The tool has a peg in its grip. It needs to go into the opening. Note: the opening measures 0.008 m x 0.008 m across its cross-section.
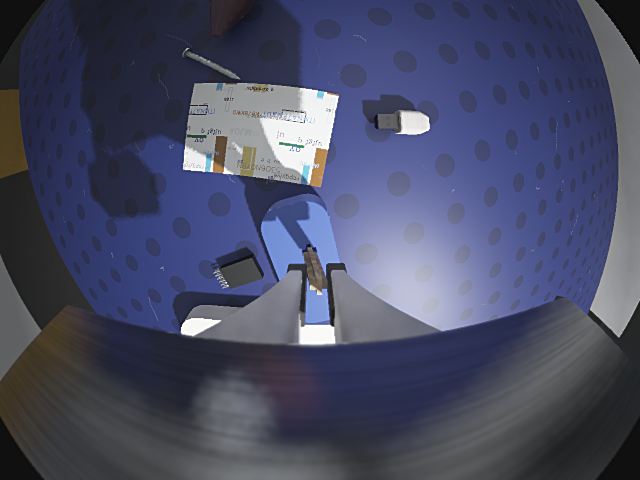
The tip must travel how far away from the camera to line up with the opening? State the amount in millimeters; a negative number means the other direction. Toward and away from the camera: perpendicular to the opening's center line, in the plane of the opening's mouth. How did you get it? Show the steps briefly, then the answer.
Tip at [309, 253], opening at [309, 251]
Gap along the axis ≈ 2.7 mm
Pushed straight in, it lands at [309, 251]
Its miss has a component of 0.1 px further from the camera
Scale that way ≈ 1.7 px/mm
Offset = 0.1 / 1.7 = 0.1 mm
Answer: -0.1
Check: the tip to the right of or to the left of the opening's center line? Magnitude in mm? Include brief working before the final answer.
Tip at [309, 253], opening at [309, 251]
Gap along the axis ≈ 2.7 mm
Pushed straight in, it lands at [309, 251]
Its miss has a component of 0.7 px to the right
Scale that way ≈ 1.88 px/mm
Offset = 0.7 / 1.88 = 0.4 mm
Answer: 0.4 mm right
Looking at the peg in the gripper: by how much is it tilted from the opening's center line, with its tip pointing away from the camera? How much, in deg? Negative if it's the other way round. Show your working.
If it were straight, the peg would be seen about 26° from end-on
It's seen about 22° from end-on
Its back end leans 26 - 22 = 4° nearer to the camera, so its tip points further from the camera
Answer: 4
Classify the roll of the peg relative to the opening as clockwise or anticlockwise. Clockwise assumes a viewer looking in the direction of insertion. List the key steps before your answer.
Across its tip, its midline runs from [303, 254] to [316, 253]
Matched to the opening, that would run from [303, 255] to [316, 251]
So it's rolled about 14° clockwise
Answer: Clockwise
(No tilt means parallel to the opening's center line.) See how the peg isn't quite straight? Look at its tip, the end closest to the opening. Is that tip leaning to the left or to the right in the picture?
Left
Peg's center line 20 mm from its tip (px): [314, 270]
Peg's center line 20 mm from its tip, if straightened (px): [309, 273]
